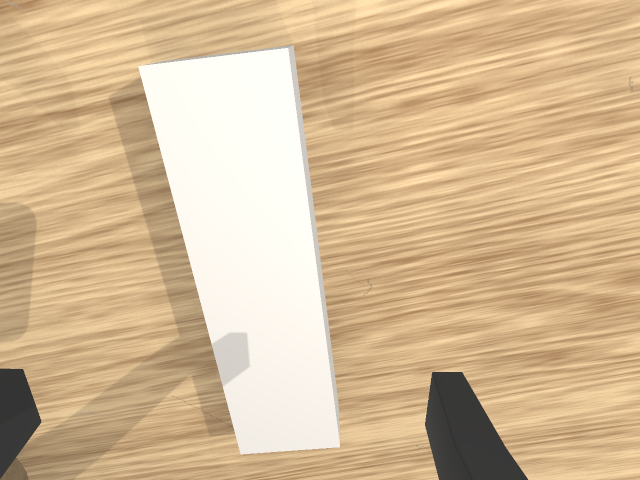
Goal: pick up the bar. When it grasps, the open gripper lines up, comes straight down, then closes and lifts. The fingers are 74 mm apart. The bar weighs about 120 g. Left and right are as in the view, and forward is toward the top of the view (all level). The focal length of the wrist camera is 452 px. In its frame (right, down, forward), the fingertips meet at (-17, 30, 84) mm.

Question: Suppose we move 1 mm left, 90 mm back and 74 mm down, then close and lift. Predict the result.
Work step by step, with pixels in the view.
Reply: Open fingertips: (191, 429) and (368, 430)
Their height above the table: 10 mm
Way in: clear.
The fingers overlap it by 12 mm from their tips.
Width at the pads: 38 mm
Once gripped, the pads press on it head-on.
Weight: about 120 g
Center of mass: (263, 277), 71 mm horizontally from the middle of where it's gripped
The pads can hold that.
Answer: It's held firmly, and lifts cleanly.

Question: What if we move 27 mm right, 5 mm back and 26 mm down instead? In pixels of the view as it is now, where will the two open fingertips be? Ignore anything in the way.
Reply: (212, 334) and (517, 336)

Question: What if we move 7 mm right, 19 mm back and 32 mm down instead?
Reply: (146, 361) and (421, 363)

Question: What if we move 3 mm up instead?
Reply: (21, 410) and (432, 414)

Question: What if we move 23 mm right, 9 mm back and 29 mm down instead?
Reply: (201, 339) and (493, 341)
